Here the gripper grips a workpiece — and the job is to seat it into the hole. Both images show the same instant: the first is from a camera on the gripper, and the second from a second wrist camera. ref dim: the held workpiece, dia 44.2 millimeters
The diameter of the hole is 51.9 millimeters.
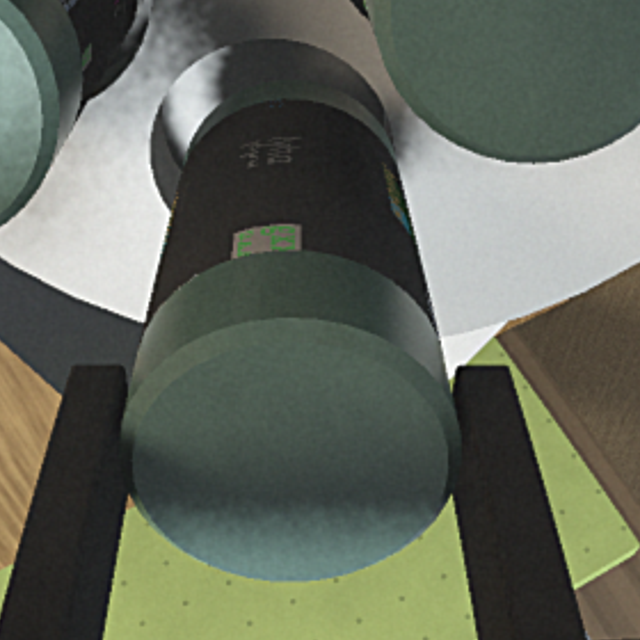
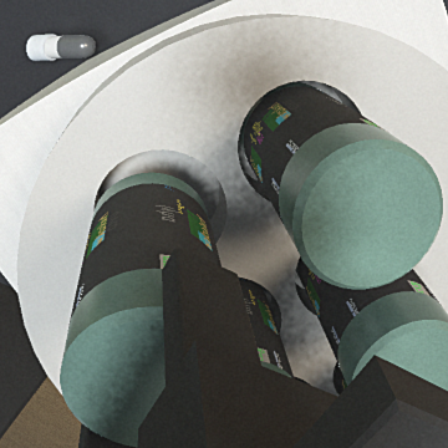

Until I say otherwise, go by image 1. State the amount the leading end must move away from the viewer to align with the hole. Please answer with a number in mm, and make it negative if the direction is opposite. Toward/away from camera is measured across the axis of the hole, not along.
-2.4

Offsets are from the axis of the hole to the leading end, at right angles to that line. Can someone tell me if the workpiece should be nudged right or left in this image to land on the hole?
It should be nudged left.

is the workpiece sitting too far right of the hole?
yes

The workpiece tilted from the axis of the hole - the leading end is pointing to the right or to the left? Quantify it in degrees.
0°
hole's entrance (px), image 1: (271, 155)
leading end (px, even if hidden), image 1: (290, 177)
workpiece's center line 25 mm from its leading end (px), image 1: (290, 231)
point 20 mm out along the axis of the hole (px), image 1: (269, 194)
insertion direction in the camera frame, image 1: [0.00, -0.61, 0.79]
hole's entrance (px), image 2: (160, 213)
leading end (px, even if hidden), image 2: (150, 225)
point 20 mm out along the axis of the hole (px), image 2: (161, 235)
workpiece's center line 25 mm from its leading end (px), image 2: (151, 255)
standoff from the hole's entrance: 6.0 mm
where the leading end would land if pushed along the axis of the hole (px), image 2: (150, 219)
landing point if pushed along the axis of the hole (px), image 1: (290, 166)
